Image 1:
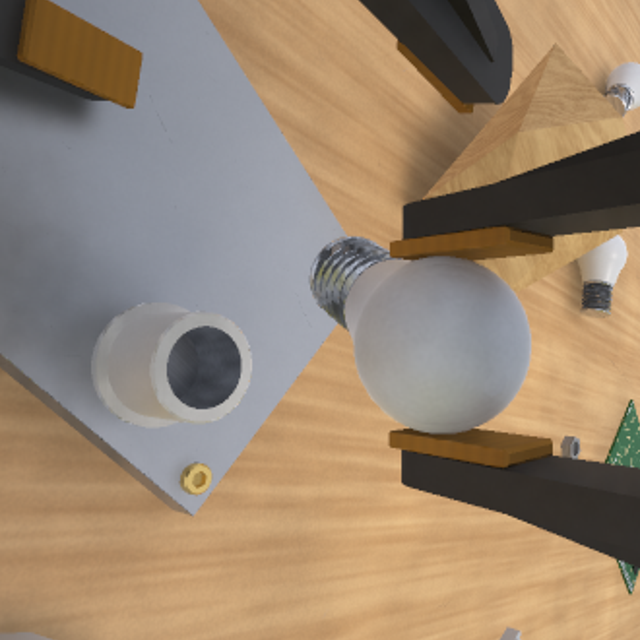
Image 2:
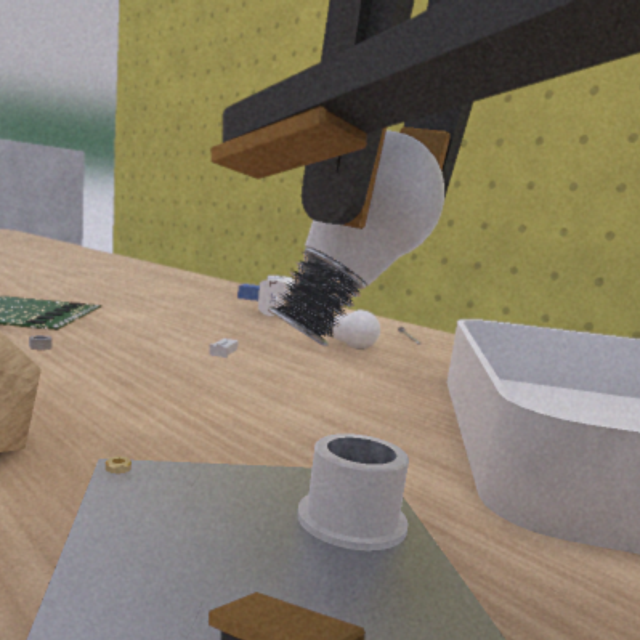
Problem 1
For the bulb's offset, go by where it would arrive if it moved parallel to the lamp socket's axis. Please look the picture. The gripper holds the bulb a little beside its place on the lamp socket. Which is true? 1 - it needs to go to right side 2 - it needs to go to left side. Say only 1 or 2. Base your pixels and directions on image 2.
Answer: 1
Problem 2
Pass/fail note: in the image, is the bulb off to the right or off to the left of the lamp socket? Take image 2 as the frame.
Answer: Off to the left
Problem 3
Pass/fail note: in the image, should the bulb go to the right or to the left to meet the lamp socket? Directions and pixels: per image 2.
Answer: To the right
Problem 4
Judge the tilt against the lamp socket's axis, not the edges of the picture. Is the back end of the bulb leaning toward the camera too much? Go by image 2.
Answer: No
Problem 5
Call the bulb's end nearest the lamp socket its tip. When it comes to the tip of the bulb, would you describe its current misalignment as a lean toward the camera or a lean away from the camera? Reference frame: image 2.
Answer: Toward
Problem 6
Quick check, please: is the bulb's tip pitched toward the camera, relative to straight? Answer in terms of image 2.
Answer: Yes
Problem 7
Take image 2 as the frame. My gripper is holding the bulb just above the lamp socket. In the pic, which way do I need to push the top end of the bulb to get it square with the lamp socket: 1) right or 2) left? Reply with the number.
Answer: 2
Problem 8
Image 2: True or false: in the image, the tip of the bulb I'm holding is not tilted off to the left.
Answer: False
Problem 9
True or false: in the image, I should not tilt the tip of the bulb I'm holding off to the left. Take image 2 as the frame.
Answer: True
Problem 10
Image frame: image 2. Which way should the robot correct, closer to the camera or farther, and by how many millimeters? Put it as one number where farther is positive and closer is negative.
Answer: +9.0 mm
